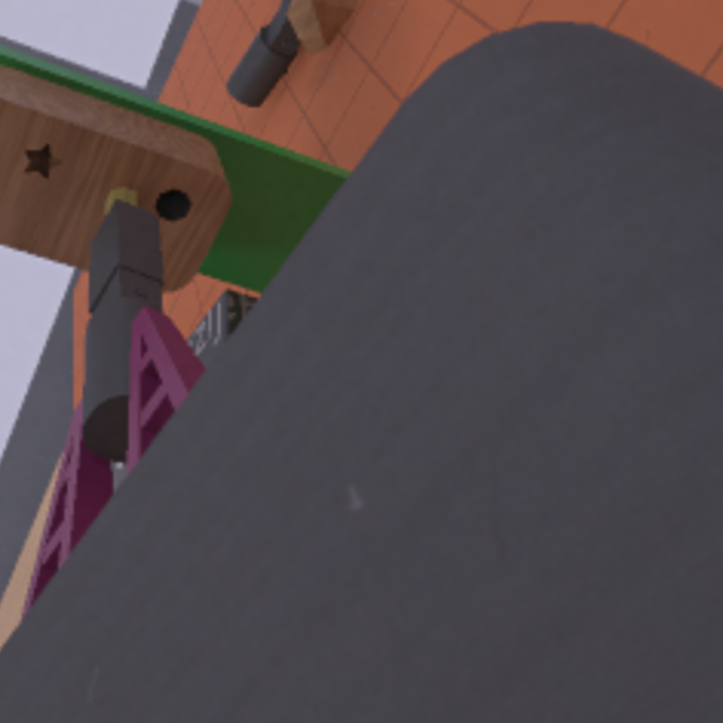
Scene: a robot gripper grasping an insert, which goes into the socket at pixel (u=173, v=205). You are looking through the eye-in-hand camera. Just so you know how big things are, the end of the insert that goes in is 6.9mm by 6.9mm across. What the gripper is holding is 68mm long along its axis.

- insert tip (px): (123, 200)
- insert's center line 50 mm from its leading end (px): (127, 351)
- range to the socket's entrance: 19.6 cm
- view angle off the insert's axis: 31.2 deg
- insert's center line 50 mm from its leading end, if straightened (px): (138, 337)
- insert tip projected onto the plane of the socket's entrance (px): (122, 200)
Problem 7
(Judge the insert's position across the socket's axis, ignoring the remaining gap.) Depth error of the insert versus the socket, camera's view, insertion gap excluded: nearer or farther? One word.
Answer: nearer
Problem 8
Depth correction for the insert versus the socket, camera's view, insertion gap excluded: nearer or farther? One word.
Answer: farther
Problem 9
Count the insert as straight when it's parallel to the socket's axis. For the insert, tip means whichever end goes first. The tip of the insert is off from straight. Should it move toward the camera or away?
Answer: away
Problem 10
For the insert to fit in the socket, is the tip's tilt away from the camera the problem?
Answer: No
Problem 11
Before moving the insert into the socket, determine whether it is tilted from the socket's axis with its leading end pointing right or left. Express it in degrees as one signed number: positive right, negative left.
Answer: +2.6
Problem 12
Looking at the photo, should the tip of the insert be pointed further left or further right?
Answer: It should be pointed further left.
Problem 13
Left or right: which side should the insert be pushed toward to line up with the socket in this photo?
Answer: right
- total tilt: 4.0 deg
